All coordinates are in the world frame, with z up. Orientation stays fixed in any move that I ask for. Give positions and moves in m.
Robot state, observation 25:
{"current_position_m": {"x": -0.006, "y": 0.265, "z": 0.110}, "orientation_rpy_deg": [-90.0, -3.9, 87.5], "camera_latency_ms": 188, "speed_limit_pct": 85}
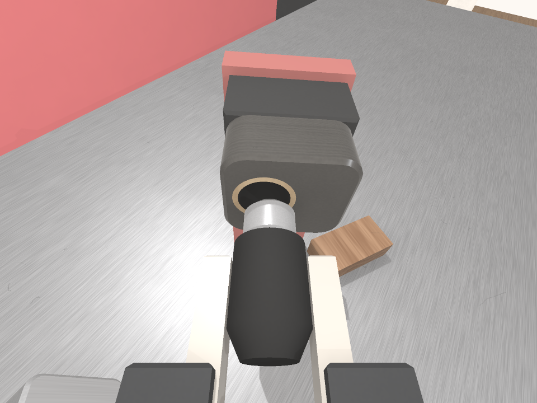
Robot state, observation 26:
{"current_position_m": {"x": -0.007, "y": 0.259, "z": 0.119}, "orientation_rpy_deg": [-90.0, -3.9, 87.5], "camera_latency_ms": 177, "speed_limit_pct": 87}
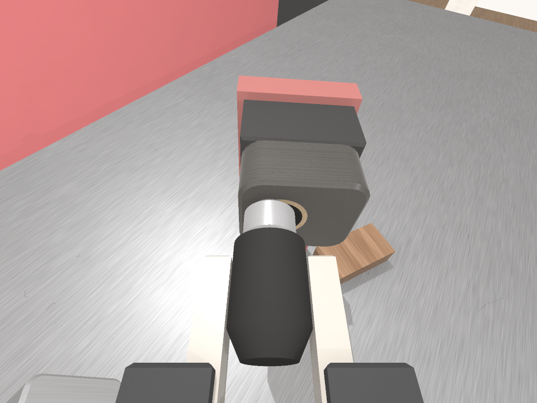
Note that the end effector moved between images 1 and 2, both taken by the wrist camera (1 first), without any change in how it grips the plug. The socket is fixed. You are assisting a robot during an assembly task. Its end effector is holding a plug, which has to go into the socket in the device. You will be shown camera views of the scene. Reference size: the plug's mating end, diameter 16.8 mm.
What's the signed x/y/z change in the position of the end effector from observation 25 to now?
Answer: {"x": -0.001, "y": -0.006, "z": 0.009}

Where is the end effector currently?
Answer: {"x": -0.007, "y": 0.259, "z": 0.119}

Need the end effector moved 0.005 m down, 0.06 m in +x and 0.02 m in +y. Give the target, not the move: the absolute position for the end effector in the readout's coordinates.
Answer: {"x": 0.053, "y": 0.279, "z": 0.114}
